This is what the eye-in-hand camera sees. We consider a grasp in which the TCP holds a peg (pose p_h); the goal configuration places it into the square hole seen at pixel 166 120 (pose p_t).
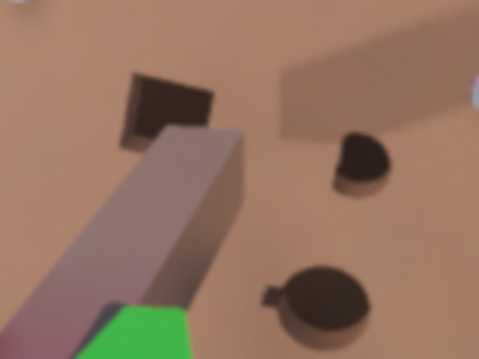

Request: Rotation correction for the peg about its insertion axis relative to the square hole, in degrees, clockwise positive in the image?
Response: +10.7
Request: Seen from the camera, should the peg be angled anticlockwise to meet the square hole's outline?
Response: No
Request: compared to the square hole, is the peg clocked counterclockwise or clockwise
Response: counterclockwise
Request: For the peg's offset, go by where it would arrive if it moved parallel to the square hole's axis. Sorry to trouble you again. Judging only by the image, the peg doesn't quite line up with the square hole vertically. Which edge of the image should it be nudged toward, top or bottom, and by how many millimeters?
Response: Top, 3 mm
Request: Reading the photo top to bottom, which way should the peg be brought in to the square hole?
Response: Toward the top
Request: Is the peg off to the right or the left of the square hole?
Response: It's off to the right.
